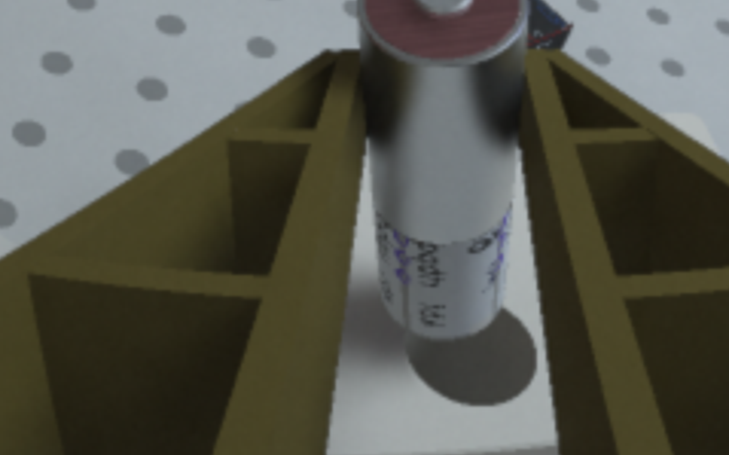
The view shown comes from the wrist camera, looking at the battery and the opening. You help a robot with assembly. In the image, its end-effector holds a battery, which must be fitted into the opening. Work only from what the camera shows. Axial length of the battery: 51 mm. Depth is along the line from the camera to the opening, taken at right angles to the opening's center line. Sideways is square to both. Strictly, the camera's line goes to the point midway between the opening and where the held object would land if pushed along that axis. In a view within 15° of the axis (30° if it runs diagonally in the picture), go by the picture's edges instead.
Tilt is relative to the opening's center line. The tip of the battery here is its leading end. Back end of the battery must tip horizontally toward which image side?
Right
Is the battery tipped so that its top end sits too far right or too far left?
left
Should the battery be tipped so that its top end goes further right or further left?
right
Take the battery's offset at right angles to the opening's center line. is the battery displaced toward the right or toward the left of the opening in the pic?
toward the left
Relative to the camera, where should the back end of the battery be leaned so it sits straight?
Away from the camera
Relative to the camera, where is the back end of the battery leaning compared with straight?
Toward the camera
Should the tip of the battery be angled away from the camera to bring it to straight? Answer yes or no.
no
